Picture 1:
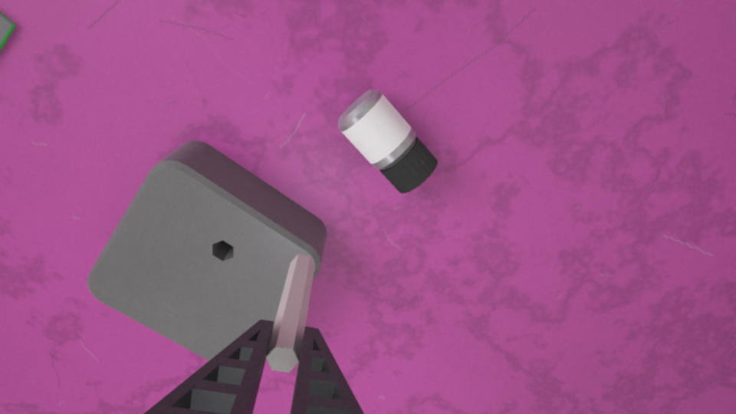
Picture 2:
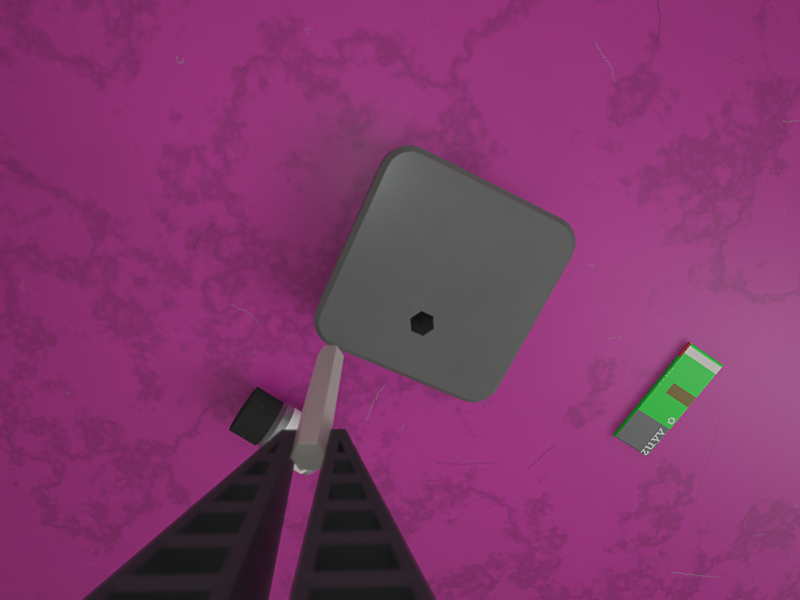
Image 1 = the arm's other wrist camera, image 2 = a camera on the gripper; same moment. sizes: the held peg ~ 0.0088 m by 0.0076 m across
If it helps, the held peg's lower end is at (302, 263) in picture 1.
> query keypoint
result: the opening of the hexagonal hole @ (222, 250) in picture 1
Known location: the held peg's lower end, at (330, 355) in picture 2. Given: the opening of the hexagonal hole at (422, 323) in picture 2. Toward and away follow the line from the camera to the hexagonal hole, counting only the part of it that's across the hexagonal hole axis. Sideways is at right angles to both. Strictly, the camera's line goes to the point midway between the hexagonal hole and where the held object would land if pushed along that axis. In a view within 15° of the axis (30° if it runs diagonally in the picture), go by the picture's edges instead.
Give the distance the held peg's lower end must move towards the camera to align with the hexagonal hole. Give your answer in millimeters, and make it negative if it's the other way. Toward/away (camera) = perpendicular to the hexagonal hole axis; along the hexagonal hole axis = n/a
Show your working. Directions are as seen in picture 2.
Picture 2: tip at (330, 355), hexagonal hole at (422, 323)
Picture 1: tip at (302, 263), hexagonal hole at (222, 250)
Let g be the gap along the axis, d the offset away from picture 2's camera, and s the offset to the right in picture 2
s ≈ -31.9 mm
In picture 2 it looks 0.1 mm out along the axis: 0.33 g + 0.91 d + 0.26 s = 0.1
In picture 1 it looks -9.4 mm out along the axis: 0.56 g - 0.75 d + 0.35 s = -9.4
Solving: g = 10.4 mm, d = 5.4 mm
Answer: 5.4
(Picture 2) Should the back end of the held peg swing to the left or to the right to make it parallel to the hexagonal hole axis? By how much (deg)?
right, 2 deg
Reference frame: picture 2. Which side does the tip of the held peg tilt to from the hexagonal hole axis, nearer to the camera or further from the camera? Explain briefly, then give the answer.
Tip at (330, 355)
50 mm back along its center line: (310, 448)
If it were straight, that would be at (316, 434)
The difference has a component of 14.1 px further from the camera
At about 3.75 px/mm, that's 14.1 / 3.75 = 3.8 mm
Its back end leans asin(3.8 / 50) = 4° that way, so its tip points nearer to the camera
Answer: nearer
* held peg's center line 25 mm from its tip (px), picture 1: (295, 300)
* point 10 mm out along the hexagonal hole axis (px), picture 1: (214, 264)
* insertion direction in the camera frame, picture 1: [0.02, -0.40, 0.91]
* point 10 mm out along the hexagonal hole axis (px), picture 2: (425, 332)
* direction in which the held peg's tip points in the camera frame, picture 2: [-0.03, -0.34, 0.94]
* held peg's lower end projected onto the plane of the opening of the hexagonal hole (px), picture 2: (332, 344)
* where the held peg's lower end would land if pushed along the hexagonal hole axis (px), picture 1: (306, 250)
